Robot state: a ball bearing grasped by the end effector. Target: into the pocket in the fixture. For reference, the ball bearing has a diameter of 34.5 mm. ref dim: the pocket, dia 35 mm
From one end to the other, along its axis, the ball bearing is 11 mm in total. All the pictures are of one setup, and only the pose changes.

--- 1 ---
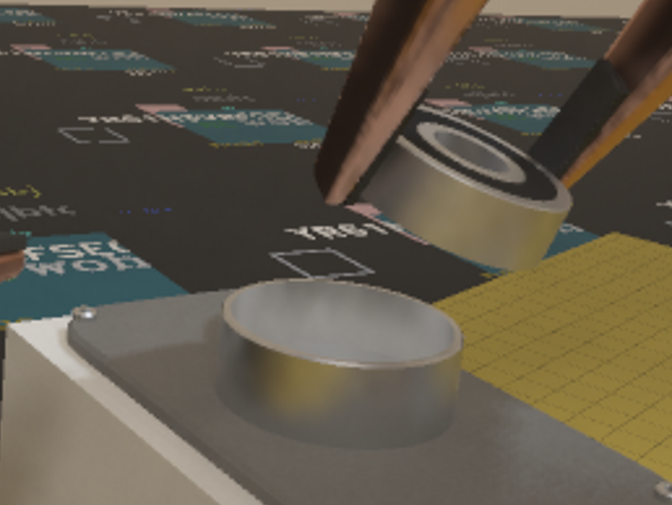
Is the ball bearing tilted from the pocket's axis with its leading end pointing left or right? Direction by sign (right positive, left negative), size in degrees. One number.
-19
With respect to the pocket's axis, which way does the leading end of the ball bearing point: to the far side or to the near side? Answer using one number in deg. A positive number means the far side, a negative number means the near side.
5
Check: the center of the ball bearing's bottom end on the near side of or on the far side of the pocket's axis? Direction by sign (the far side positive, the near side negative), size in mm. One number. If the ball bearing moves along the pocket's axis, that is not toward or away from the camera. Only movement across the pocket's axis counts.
10.3
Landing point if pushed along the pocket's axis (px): (428, 309)

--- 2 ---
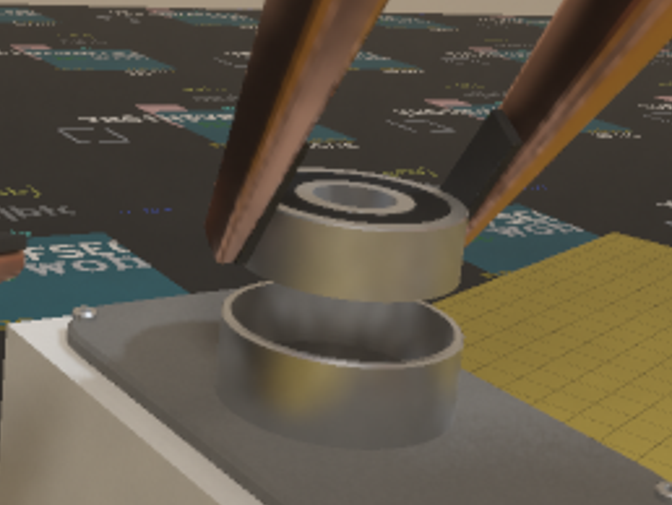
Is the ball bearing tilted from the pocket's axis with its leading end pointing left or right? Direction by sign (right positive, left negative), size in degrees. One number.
0
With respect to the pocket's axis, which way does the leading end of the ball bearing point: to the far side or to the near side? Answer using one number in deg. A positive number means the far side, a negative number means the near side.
0
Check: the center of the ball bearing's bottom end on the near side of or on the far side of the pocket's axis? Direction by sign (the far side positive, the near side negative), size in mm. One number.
0.2
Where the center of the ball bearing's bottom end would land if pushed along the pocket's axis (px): (341, 317)

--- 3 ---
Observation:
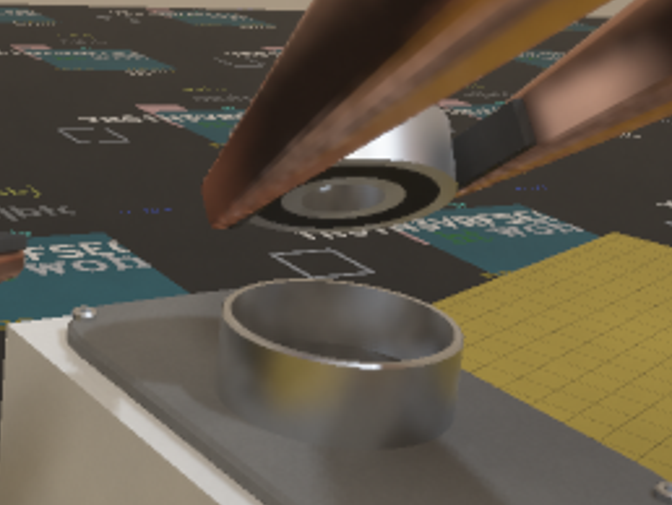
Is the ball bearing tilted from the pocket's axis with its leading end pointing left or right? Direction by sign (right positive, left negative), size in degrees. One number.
11
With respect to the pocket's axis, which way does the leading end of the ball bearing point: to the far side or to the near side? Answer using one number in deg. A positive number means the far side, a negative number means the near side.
-33
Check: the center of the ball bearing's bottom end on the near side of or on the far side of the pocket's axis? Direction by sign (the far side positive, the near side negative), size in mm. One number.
-1.0
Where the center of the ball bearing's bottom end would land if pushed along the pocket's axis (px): (330, 318)

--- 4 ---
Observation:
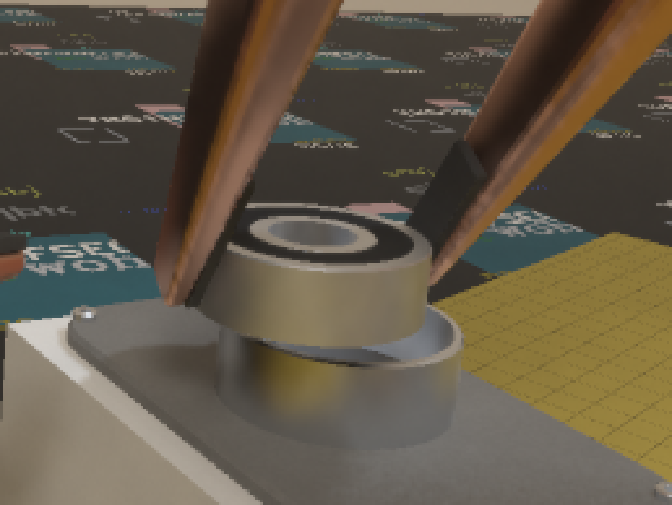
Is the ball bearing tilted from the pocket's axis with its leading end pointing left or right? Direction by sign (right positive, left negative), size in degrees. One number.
1
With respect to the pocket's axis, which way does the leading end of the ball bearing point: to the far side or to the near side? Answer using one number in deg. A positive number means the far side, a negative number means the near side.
0
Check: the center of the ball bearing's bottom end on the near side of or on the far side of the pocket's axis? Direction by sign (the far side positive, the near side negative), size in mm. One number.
-11.9
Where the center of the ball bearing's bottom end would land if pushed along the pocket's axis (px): (302, 340)
